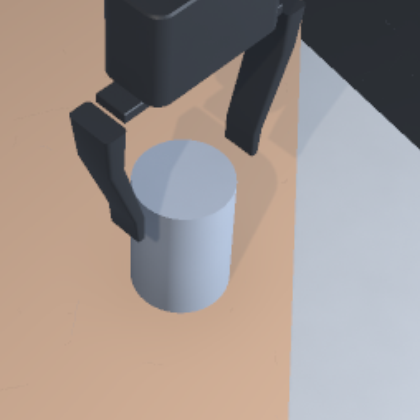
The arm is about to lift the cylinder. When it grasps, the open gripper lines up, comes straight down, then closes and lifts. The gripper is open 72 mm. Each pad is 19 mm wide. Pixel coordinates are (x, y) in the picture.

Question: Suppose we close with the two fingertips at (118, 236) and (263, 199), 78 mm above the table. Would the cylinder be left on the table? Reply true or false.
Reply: true
